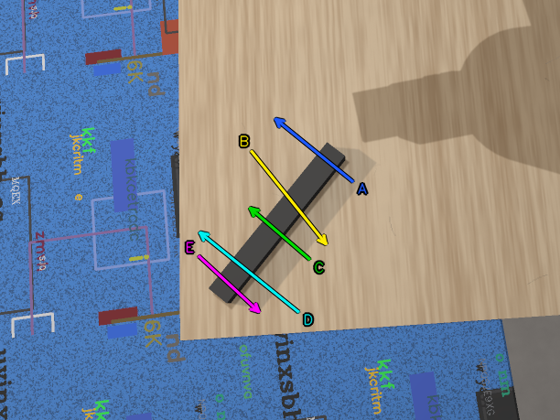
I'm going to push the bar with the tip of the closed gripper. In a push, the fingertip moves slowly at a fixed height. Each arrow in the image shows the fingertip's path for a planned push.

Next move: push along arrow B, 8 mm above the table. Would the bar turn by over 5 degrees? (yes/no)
yes
